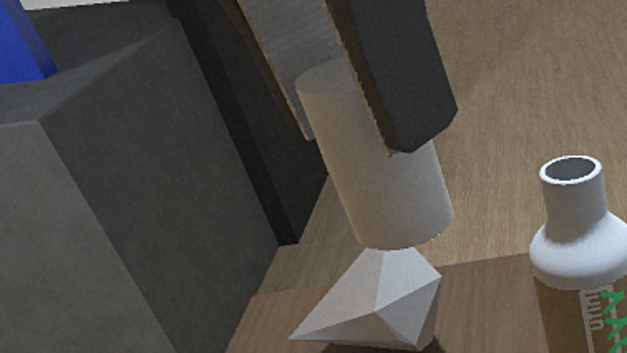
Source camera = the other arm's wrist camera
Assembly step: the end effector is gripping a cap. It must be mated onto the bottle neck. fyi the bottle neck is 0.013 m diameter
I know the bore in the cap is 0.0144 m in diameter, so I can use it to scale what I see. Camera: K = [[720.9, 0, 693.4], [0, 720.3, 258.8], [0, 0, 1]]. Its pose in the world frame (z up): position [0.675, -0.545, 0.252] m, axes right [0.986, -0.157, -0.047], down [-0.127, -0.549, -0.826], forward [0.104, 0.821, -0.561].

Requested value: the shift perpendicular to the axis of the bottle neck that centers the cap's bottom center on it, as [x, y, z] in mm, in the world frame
[30.6, 16.4, 0.0]
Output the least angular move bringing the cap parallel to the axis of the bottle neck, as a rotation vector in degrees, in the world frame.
[-2, 1, 0]
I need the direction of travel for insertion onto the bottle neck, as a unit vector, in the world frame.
[0.00, 0.00, -1.00]
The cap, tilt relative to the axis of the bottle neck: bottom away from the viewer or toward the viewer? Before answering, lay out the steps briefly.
Bottom at (405, 224)
20 mm back along its center line: (371, 126)
If it were straight, that would be at (374, 124)
The difference has a component of 1.6 px toward the viewer
At about 2.19 px/mm, that's 1.6 / 2.19 = 0.7 mm
Its rear end leans asin(0.7 / 20) = 2° that way, so its bottom points away from the viewer
So: away
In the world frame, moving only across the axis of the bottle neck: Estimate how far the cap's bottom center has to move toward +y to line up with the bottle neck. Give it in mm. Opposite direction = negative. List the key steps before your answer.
Move to the right ≈ 33.0 mm, along [0.99, 0.17, 0.00]
Move away from the viewer ≈ 10.8 mm, along [-0.17, 0.99, 0.00]
y: 33.0 × 0.17 + 10.8 × 0.99 = 16.3 mm
So: 16.3
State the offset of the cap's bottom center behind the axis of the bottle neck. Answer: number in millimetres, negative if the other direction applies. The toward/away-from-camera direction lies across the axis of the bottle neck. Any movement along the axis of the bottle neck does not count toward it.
-10.8
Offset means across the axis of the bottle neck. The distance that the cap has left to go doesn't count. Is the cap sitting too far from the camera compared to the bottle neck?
No
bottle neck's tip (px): (570, 168)
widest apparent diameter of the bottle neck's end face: 62 px
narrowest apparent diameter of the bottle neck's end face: 27 px
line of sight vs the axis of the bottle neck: 64 degrees
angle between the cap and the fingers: 4 degrees
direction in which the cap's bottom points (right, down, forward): [0.05, 0.80, 0.59]
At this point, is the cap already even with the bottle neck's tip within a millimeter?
yes
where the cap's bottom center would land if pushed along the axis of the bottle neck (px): (406, 226)
